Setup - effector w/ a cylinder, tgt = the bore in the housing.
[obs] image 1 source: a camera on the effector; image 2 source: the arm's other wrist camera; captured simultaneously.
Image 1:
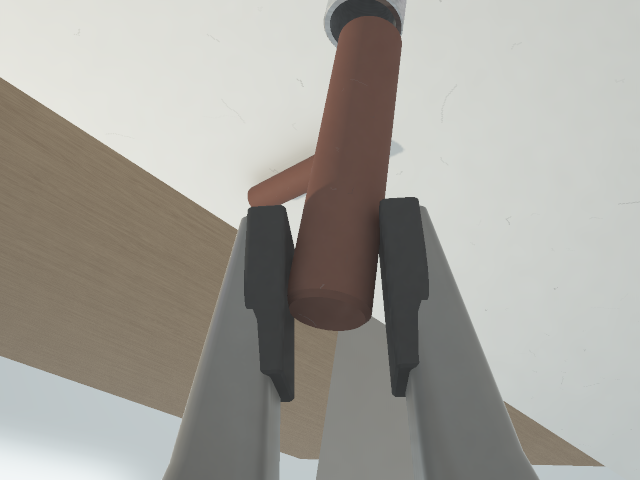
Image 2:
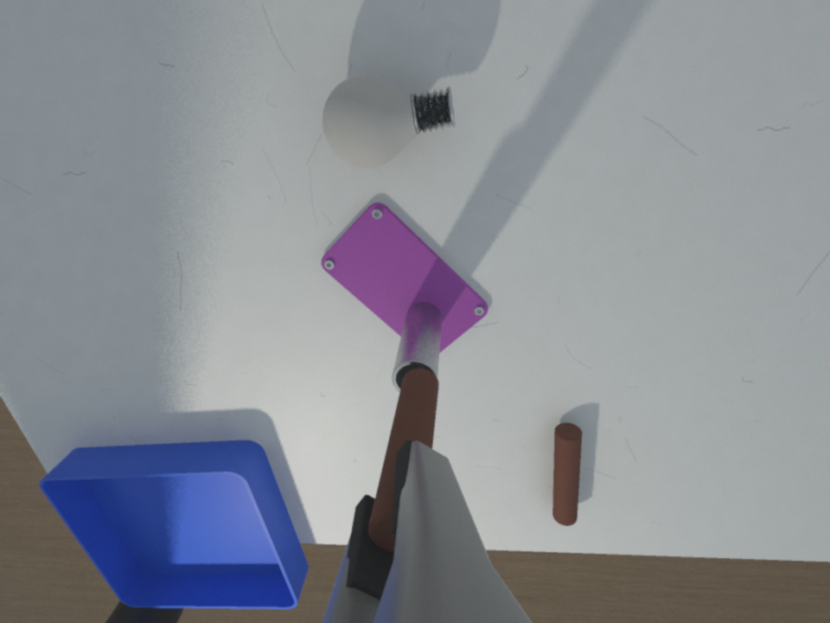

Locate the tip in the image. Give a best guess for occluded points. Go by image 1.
(370, 41)
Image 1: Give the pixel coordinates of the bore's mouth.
(362, 27)
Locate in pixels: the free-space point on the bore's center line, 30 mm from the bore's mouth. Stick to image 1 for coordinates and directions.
(347, 111)
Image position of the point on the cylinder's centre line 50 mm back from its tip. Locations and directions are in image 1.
(346, 191)
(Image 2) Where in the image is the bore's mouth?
(414, 380)
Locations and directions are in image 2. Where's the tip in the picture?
(420, 382)
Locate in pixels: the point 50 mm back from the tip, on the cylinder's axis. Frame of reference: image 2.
(407, 463)
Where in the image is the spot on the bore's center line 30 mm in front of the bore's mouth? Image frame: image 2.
(407, 424)
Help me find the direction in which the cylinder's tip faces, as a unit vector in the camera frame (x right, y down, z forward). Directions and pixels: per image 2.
[0.11, -0.43, 0.89]
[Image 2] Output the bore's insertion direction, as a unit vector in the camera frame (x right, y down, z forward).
[0.09, -0.45, 0.89]
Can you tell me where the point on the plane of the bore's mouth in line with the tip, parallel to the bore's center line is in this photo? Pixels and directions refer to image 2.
(421, 379)
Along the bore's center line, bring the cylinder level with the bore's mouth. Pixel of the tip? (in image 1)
(371, 34)
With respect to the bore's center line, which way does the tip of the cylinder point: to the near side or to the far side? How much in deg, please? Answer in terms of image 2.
Far side, 1.2°
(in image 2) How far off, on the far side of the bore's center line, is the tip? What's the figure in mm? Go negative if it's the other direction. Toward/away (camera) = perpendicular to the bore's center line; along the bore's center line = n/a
-1
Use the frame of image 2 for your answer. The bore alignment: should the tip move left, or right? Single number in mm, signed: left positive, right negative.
3
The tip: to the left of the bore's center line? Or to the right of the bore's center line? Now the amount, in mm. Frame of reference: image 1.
Right, 3 mm
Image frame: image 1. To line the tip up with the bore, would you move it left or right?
Left
